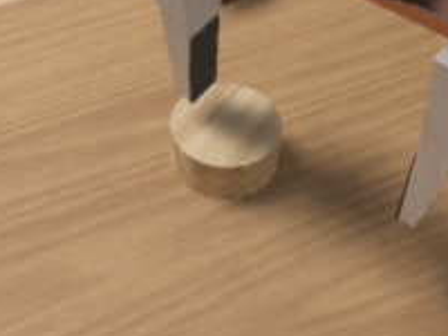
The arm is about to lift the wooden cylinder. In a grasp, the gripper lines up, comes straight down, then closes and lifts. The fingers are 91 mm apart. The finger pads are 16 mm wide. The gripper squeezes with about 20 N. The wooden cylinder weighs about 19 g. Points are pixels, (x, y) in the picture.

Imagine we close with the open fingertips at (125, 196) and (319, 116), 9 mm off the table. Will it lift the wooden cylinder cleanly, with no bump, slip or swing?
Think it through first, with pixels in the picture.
Way in: clear.
The fingers overlap it by 12 mm from their tips.
Width at the pads: 44 mm
Once gripped, the pads press on it head-on.
Weight: about 19 g
Center of mass: (224, 140), 6 mm horizontally from the middle of where it's gripped
The pads can hold that.
Answer: Yes
